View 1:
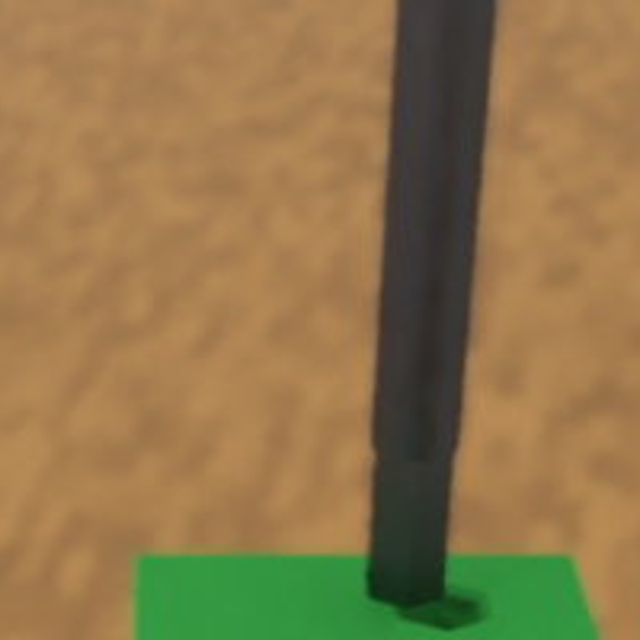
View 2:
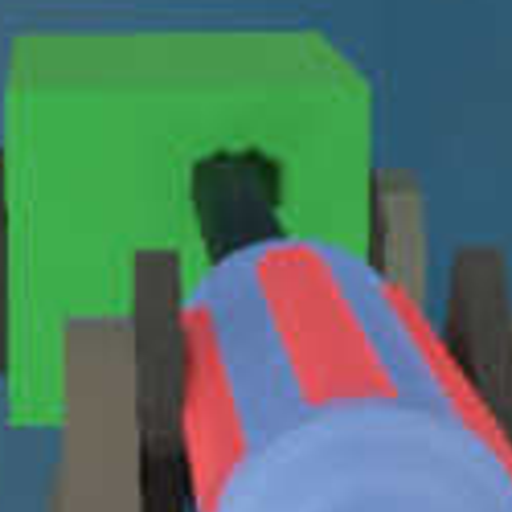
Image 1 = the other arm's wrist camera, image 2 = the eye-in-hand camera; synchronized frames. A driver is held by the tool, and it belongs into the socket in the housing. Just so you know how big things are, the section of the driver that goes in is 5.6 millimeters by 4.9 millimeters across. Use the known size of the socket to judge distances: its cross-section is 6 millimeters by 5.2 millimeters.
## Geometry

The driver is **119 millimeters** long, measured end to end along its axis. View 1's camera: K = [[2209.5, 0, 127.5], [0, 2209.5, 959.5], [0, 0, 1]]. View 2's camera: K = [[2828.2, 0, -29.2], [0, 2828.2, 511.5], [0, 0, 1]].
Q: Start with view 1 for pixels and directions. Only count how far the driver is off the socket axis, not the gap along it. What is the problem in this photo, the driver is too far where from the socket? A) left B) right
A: A
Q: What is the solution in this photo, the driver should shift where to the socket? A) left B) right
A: B
